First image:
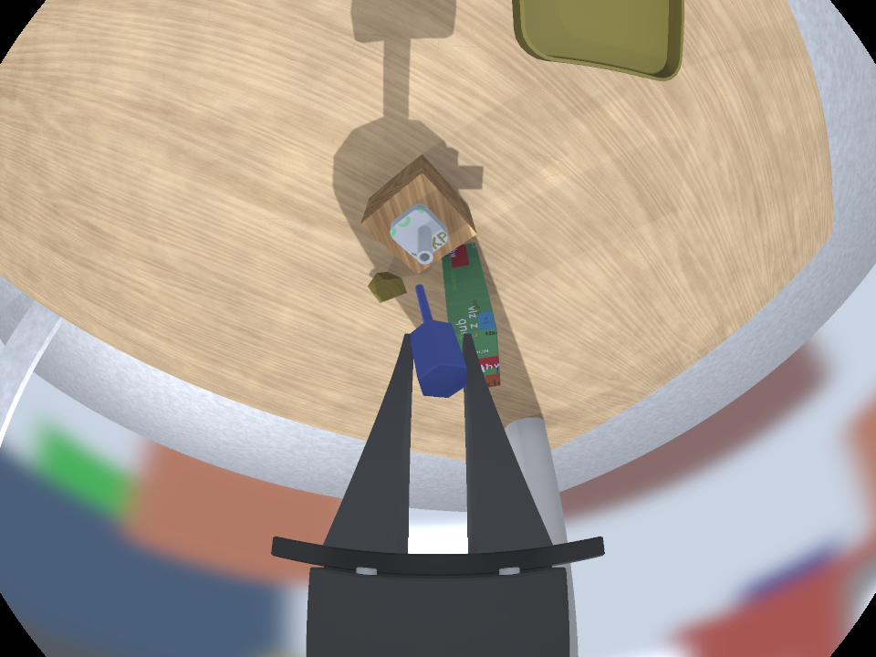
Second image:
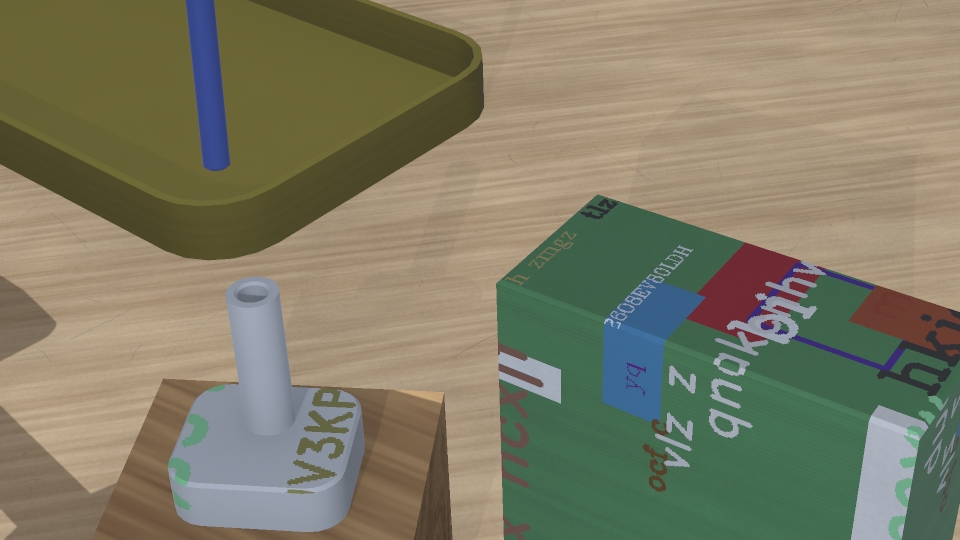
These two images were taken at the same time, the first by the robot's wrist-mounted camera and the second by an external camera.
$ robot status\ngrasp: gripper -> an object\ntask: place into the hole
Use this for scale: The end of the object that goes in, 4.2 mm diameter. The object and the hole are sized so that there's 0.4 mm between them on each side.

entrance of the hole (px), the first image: (424, 257)
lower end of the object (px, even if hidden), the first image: (419, 287)
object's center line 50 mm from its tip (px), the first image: (439, 363)
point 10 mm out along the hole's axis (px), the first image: (425, 268)
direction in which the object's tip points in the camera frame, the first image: [-0.18, -0.62, 0.76]
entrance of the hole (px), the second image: (252, 291)
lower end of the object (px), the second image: (217, 167)
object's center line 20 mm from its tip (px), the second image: (203, 39)
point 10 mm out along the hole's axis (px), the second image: (244, 241)
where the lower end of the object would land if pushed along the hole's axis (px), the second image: (237, 299)
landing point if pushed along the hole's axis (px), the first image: (419, 257)

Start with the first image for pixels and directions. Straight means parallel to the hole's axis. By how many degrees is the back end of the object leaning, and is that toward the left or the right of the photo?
8°, toward the right.

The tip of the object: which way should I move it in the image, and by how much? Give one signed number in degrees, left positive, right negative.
-8°

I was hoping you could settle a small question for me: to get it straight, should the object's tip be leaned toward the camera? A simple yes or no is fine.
Yes

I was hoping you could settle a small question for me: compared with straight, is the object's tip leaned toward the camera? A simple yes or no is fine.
No

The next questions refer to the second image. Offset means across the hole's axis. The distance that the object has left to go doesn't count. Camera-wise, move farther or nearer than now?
Farther

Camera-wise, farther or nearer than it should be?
Nearer
